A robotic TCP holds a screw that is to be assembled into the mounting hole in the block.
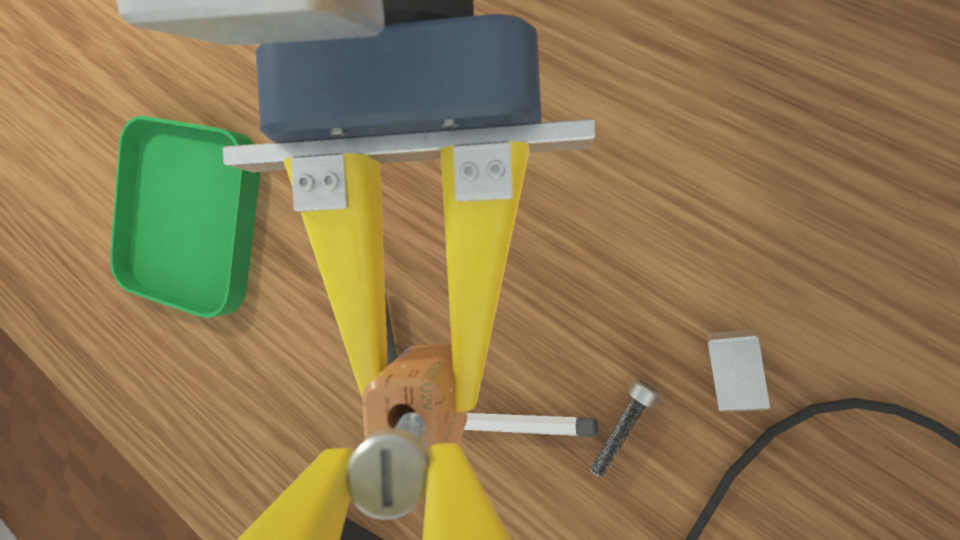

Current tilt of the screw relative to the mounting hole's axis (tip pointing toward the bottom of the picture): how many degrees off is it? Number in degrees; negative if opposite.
11.1
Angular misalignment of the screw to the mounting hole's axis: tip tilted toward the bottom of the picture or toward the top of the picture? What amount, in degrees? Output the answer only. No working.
Down, 11.1°
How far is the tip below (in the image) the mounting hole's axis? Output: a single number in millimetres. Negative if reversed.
2
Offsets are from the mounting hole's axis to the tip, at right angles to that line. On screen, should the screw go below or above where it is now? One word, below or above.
above
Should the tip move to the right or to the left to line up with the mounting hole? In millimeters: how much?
Left, 3 mm
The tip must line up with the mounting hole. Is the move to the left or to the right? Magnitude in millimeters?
Left, 3 mm
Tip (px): (412, 426)
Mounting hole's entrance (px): (402, 418)
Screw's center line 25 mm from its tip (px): (403, 444)
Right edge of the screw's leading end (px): (425, 426)
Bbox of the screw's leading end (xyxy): [398, 412, 425, 440]
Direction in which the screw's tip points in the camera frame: [-0.04, 0.11, 0.99]
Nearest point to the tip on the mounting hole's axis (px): (401, 419)
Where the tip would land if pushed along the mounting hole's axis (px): (413, 425)
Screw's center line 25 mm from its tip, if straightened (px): (387, 464)
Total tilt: 14.0°
